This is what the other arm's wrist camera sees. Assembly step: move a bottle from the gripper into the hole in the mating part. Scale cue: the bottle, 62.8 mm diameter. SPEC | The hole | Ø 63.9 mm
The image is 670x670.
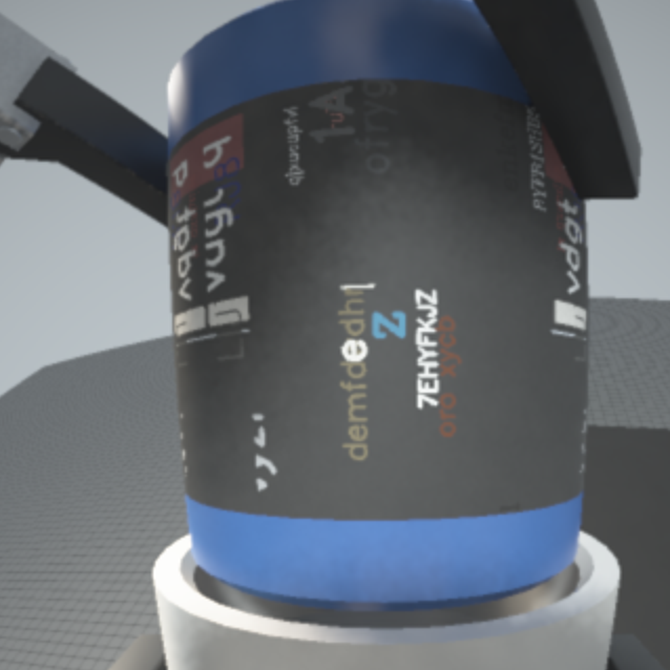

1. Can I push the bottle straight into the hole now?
Yes. It's lined up and straight, so push it straight in.
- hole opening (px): (386, 544)
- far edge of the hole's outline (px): (385, 503)

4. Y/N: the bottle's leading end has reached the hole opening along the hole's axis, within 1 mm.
yes
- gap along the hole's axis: 0 mm
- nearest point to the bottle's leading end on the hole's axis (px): (386, 543)
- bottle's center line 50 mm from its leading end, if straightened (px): (377, 236)
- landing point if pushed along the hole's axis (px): (384, 544)
